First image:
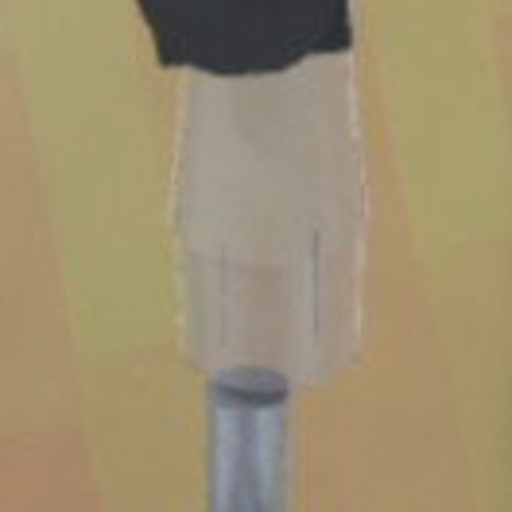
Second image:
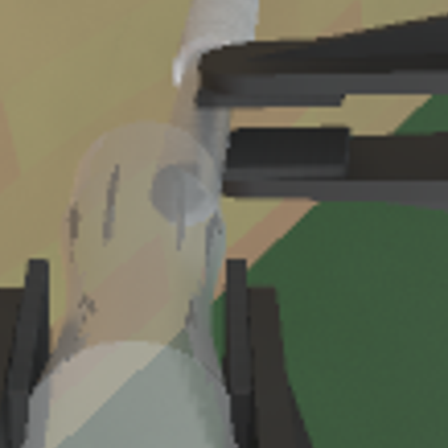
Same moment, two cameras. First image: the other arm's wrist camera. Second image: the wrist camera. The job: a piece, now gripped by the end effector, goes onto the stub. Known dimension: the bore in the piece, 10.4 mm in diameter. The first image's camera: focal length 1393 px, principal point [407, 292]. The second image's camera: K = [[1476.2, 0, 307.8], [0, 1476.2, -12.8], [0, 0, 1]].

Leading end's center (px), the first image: [270, 341]
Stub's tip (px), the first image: [247, 387]
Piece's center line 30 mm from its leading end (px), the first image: [268, 95]
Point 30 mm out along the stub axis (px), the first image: [247, 131]
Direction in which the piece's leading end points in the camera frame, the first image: [-0.04, 0.85, 0.53]
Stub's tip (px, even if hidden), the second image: [184, 194]
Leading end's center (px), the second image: [146, 188]
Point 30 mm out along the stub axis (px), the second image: [164, 291]
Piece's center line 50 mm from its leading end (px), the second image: [134, 377]
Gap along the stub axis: 3.2 mm
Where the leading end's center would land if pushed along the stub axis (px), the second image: [149, 179]
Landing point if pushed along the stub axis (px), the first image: [270, 365]

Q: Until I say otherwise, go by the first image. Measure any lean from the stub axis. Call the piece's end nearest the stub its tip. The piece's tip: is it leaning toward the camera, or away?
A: away

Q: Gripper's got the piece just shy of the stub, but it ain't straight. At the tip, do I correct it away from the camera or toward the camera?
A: Toward

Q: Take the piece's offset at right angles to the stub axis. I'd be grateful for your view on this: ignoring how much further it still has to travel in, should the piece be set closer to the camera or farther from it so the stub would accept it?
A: closer

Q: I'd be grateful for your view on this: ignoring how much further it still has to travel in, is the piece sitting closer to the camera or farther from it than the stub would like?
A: farther

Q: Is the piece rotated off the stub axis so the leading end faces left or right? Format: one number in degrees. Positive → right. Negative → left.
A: 0.9

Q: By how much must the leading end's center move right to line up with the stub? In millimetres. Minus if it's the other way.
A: -2.5

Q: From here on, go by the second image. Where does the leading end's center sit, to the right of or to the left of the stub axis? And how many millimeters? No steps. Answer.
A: Left, 5.3 mm
